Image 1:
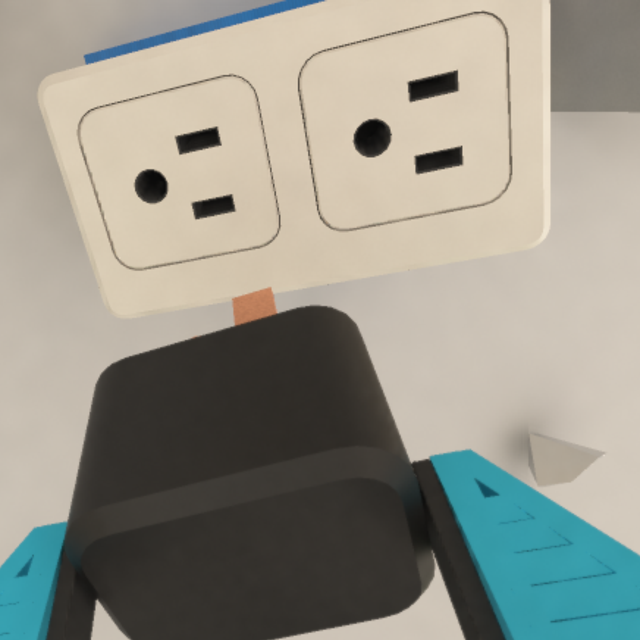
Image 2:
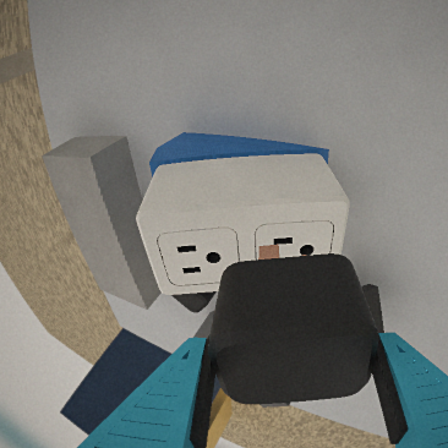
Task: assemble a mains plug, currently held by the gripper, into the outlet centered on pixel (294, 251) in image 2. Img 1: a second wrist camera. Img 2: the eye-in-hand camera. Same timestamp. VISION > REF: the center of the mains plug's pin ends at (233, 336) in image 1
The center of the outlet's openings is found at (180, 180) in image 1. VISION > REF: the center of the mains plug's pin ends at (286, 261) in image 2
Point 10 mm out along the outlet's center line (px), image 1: (171, 193)
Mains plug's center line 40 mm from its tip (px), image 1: (251, 533)
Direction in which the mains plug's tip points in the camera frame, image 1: [-0.01, -0.57, 0.82]
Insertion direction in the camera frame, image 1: [0.12, -0.46, 0.88]
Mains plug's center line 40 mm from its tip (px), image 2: (294, 355)
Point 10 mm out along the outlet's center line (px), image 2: (297, 266)
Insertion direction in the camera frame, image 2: [-0.11, -0.69, 0.72]
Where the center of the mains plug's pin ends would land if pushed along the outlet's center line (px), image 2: (275, 213)
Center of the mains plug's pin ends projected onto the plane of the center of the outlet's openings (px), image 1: (245, 273)
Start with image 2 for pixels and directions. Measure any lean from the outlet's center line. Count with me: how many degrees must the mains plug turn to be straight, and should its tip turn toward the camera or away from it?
10 degrees, toward the camera.
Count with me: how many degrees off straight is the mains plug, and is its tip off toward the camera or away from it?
10 degrees, away from the camera.
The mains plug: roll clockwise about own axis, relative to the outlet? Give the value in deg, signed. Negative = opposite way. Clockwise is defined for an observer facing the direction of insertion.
-5
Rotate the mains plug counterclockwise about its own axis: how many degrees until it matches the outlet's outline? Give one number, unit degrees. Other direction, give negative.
-5
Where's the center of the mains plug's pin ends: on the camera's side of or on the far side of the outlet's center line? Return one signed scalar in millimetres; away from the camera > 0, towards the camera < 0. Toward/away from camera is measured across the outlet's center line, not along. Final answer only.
-22.2
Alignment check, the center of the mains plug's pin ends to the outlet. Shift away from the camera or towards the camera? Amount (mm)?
Away, 22.2 mm
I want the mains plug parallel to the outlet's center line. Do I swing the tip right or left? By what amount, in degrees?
Left, 4°
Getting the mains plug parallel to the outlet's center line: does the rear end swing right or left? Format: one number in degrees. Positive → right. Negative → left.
4
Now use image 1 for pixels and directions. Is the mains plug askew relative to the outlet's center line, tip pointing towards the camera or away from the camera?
Towards
